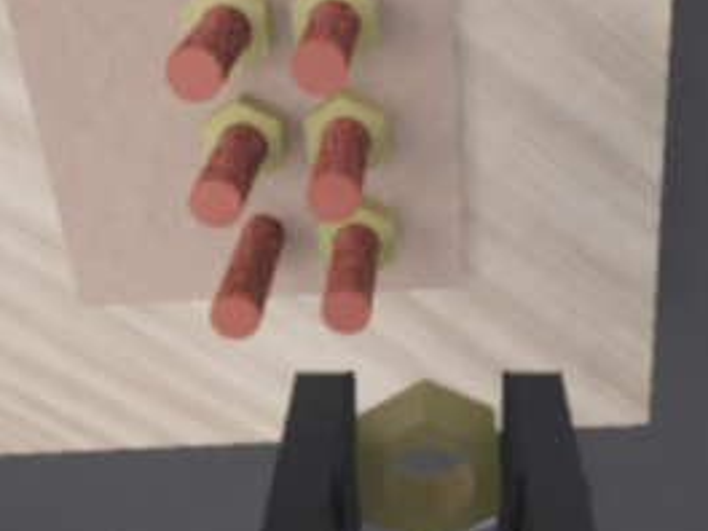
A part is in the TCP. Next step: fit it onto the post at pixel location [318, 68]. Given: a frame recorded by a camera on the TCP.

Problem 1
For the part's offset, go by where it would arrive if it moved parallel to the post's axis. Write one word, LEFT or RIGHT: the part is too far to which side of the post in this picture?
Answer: RIGHT
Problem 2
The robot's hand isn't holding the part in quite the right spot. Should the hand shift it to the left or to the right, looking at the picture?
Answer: It should shift it to the left.
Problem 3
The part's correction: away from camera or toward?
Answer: Toward the camera.
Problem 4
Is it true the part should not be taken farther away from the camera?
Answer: Yes
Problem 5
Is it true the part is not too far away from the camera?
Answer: No
